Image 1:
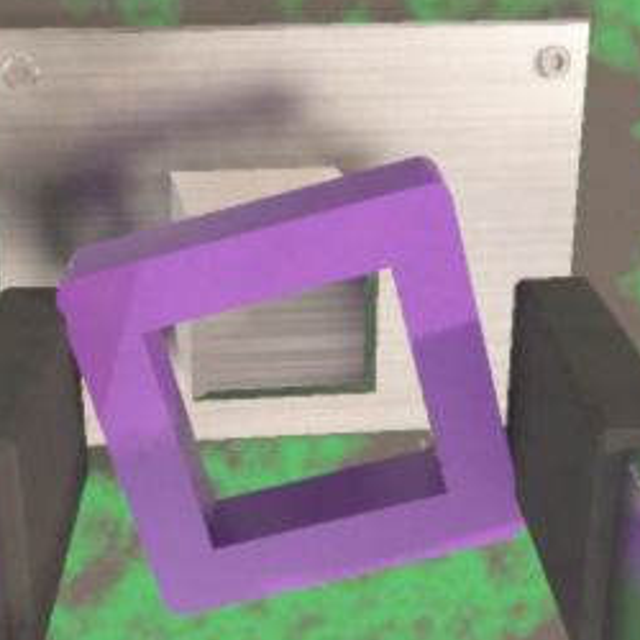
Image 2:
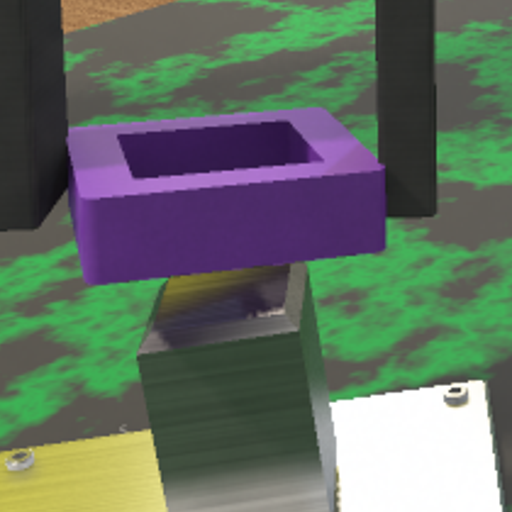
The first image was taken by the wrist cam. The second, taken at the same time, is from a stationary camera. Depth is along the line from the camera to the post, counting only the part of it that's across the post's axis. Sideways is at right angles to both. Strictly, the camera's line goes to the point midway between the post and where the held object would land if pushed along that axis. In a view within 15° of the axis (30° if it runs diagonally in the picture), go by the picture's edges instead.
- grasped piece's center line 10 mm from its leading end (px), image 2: (216, 159)
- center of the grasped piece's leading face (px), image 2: (219, 225)
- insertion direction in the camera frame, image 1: [-0.11, -0.34, 0.93]
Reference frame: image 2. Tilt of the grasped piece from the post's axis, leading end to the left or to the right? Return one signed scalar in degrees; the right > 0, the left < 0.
-8
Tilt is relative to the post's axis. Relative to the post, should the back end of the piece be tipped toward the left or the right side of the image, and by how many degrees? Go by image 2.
Toward the left side, 8 degrees
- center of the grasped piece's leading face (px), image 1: (295, 372)
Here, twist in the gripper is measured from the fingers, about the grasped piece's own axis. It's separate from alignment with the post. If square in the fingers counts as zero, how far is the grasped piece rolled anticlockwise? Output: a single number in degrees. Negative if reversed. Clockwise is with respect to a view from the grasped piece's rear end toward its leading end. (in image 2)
14
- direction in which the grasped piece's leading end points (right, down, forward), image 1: [0.01, -0.41, 0.91]
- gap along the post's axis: 9 mm
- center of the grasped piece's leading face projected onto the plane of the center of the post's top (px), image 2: (229, 281)
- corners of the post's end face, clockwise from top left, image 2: (169, 277), (291, 259), (283, 313), (150, 332)
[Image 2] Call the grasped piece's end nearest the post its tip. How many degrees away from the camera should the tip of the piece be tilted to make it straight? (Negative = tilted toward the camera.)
3°
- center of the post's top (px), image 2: (224, 294)
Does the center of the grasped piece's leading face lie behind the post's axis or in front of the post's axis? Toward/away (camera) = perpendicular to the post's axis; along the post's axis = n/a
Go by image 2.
behind
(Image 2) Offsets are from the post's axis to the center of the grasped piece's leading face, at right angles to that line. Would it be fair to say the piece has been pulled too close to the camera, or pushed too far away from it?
pushed
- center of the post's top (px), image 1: (287, 311)
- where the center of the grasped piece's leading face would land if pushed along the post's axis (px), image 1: (284, 350)
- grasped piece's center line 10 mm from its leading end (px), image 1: (298, 408)
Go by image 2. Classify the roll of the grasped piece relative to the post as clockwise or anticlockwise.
anticlockwise
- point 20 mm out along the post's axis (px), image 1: (314, 362)
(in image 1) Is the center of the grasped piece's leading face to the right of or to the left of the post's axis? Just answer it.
left
